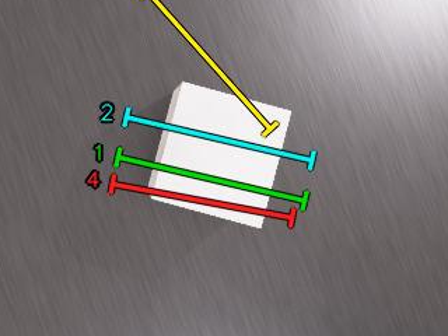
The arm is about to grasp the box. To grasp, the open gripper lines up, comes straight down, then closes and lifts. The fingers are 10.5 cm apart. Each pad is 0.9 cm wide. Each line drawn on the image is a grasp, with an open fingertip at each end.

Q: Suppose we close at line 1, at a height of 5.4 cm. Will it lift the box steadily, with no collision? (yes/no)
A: yes
